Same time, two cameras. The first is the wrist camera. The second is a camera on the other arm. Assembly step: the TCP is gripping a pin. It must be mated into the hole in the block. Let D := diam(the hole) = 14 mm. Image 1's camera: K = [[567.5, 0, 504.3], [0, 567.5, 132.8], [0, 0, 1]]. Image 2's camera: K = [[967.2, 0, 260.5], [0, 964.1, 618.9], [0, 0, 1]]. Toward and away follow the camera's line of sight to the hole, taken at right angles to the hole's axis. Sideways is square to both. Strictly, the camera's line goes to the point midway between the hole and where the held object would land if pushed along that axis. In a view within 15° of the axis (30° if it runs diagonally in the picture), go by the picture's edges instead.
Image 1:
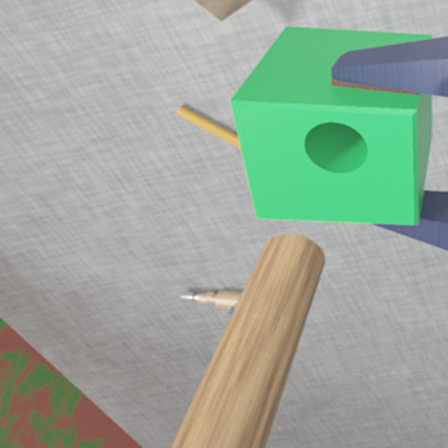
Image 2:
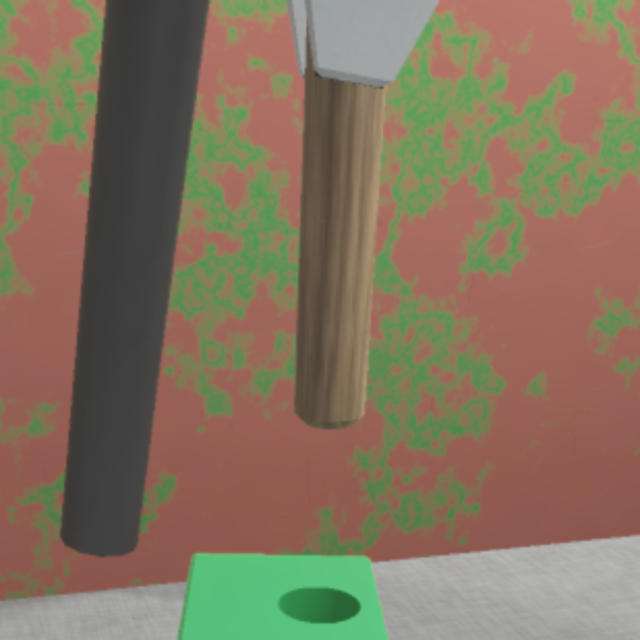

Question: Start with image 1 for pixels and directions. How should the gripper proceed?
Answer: It's lined up and straight, so push it straight in.
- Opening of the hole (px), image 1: (336, 148)
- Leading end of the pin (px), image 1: (296, 249)
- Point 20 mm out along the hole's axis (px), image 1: (313, 207)
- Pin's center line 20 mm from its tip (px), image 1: (258, 347)
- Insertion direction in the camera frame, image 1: [-0.02, -0.55, 0.83]
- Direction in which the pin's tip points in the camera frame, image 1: [-0.02, -0.55, 0.83]
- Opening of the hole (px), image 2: (319, 604)
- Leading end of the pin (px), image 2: (328, 422)
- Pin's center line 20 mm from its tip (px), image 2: (335, 286)
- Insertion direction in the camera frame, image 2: [-0.02, 0.89, 0.46]
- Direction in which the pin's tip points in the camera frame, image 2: [-0.02, 0.89, 0.46]
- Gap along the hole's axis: 31 mm
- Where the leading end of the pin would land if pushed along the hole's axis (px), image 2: (319, 604)
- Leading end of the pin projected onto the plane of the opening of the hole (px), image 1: (336, 148)
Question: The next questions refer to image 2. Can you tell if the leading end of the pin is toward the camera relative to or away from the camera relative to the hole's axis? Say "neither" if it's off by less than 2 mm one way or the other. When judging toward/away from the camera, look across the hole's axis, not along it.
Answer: neither
